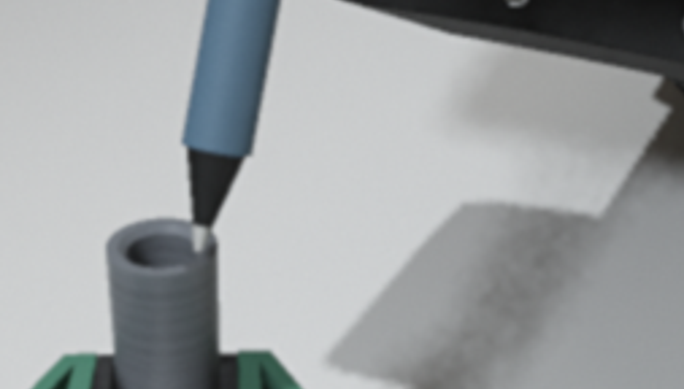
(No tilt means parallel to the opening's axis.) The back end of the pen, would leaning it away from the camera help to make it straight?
No

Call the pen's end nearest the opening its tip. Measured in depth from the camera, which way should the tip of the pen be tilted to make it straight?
Away from the camera

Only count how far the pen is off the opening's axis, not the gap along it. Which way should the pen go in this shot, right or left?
It should go left.

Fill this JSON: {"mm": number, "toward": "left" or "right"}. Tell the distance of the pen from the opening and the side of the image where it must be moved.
{"mm": 4.0, "toward": "left"}

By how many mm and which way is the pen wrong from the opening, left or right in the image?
4.0 mm right

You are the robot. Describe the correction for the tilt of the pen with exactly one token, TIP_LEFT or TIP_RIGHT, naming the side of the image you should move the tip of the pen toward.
TIP_RIGHT

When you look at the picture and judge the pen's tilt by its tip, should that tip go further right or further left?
The tip should go further right.

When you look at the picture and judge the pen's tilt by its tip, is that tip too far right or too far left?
The tip is too far left.

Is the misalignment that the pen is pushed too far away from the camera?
No
